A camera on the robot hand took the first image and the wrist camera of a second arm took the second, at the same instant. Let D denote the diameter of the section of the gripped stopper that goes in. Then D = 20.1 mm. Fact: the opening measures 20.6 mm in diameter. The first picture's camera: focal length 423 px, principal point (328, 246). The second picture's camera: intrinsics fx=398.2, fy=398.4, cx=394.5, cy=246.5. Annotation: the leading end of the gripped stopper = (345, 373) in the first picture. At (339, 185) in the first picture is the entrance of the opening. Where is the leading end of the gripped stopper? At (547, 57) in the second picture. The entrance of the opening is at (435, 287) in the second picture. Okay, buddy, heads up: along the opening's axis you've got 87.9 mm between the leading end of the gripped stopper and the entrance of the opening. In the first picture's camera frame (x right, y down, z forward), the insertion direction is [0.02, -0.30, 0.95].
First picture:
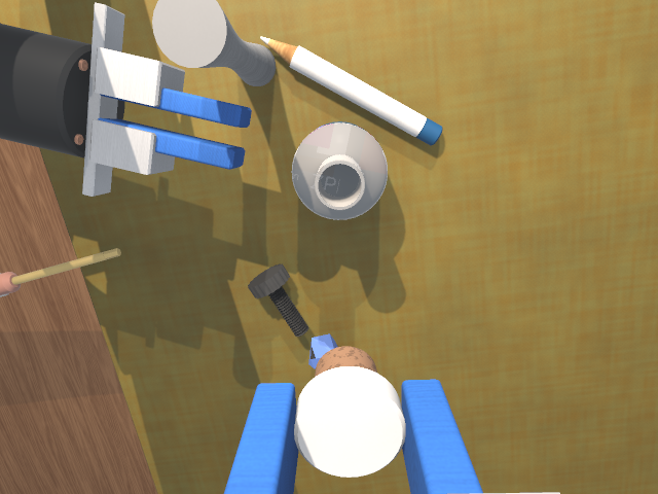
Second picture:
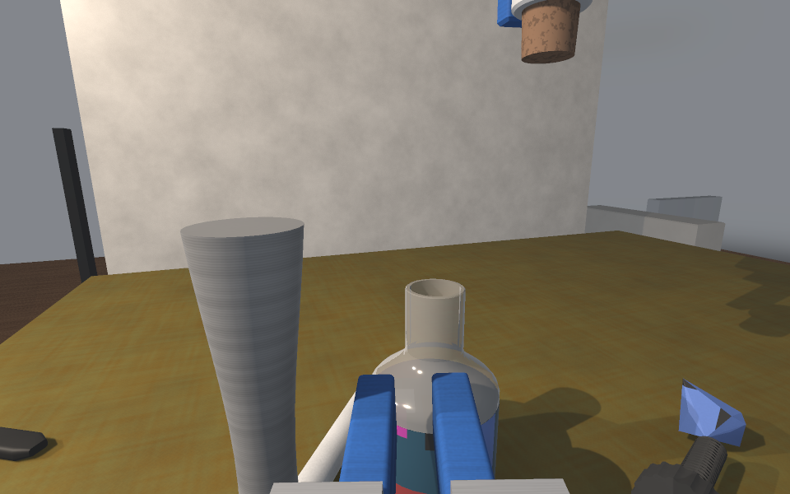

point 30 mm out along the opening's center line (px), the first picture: (339, 197)
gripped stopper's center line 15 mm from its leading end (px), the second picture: (550, 14)
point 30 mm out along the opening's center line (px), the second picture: (436, 213)
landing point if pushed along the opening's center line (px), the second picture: (531, 279)
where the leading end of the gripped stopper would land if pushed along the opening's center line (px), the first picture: (343, 271)
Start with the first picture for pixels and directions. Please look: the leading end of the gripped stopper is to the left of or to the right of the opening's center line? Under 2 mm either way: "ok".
ok
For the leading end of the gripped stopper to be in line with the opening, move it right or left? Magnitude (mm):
left, 0.7 mm
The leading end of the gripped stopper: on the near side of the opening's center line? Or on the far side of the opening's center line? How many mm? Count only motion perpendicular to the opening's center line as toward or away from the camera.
far side, 43.4 mm
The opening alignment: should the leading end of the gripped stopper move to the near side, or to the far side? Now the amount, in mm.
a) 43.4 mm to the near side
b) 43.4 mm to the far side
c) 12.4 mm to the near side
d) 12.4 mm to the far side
a
